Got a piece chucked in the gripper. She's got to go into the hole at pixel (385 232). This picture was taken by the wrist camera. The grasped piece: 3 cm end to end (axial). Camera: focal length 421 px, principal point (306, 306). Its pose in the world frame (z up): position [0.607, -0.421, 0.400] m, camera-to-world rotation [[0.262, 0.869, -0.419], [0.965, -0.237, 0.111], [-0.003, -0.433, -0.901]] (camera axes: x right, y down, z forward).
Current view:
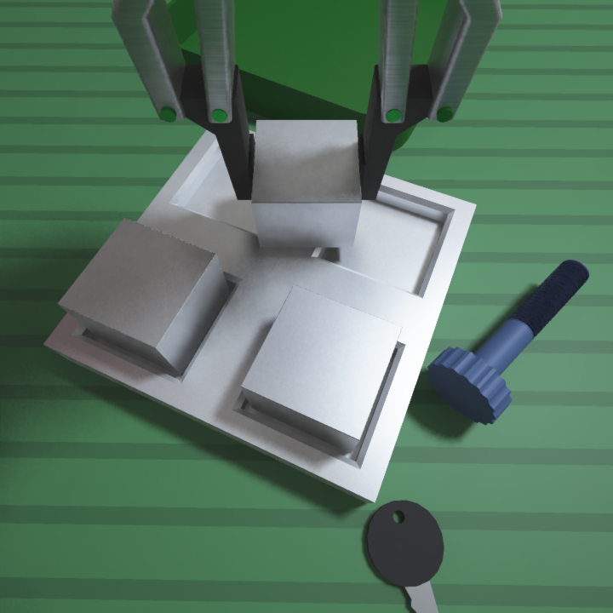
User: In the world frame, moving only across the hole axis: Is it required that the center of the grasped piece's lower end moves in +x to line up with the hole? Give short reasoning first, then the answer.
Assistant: Move right ≈ 34.5 mm, along [0.40, 0.92, 0.00]
Move away from the camera ≈ -6.4 mm, along [-0.92, 0.40, 0.00]
x: 34.5 × 0.4 + -6.4 × -0.92 = 19.7 mm
Answer: yes
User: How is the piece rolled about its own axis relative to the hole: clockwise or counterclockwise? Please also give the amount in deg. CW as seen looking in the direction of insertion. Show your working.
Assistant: Across its lower end, its midline runs from (261, 208) to (351, 208)
Matched to the hole, that would run from (266, 194) to (347, 224)
So it's rolled about 24° counterclockwise
Answer: 24° counterclockwise
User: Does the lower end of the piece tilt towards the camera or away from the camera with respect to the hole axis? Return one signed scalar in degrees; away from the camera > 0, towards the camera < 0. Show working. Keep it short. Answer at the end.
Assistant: If it were straight, the piece would be seen about 39° from end-on
It's seen about 36° from end-on
Its top leans 39 - 36 = 3° towards the camera, so its lower end points away from the camera
Answer: 3
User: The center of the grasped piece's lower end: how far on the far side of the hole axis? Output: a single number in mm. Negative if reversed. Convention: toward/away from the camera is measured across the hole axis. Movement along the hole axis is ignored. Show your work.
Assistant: Lower end at (306, 208), hole at (385, 232)
Gap along the axis ≈ 1.2 mm
Pushed straight in, it lands at (306, 210)
Its miss has a component of 12.2 px away from the camera
Scale that way ≈ 1.91 px/mm
Offset = 12.2 / 1.91 = 6.4 mm
Answer: 6.4
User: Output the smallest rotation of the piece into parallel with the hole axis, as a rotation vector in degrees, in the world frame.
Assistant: [-1, -3, 0]
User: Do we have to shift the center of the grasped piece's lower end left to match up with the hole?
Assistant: no
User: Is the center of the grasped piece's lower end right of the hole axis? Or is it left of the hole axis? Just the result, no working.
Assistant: left
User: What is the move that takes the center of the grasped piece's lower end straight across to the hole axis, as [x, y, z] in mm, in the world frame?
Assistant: [19.6, 29.0, 0.0]
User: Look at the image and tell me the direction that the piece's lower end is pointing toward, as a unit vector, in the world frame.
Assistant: [-0.05, 0.01, -1.00]
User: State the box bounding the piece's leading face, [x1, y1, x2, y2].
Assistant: [260, 173, 352, 247]
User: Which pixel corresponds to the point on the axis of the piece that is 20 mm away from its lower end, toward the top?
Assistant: (306, 177)
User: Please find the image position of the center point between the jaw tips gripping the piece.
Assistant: (306, 185)
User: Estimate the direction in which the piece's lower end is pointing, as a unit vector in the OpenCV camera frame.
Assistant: [0.00, 0.38, 0.92]
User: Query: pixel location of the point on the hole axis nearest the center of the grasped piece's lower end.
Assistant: (385, 230)
